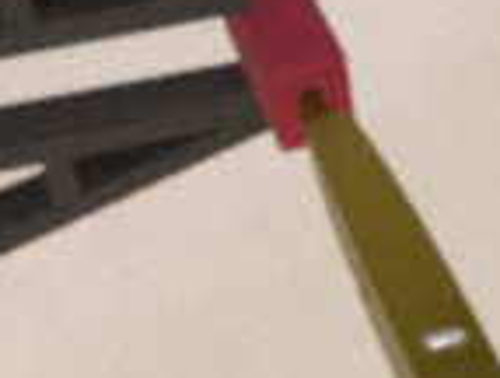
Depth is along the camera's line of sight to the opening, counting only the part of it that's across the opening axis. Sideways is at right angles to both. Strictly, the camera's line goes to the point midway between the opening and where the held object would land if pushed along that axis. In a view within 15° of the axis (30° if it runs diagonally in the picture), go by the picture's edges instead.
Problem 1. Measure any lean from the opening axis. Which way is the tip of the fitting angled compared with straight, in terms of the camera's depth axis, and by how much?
Away from the camera, 12°
